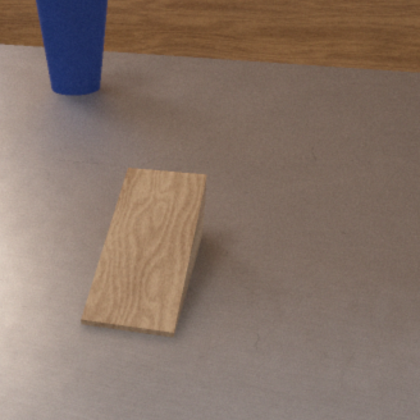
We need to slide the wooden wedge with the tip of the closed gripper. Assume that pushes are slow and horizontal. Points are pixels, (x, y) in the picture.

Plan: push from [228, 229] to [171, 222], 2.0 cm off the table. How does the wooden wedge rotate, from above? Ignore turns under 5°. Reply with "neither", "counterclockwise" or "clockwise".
counterclockwise
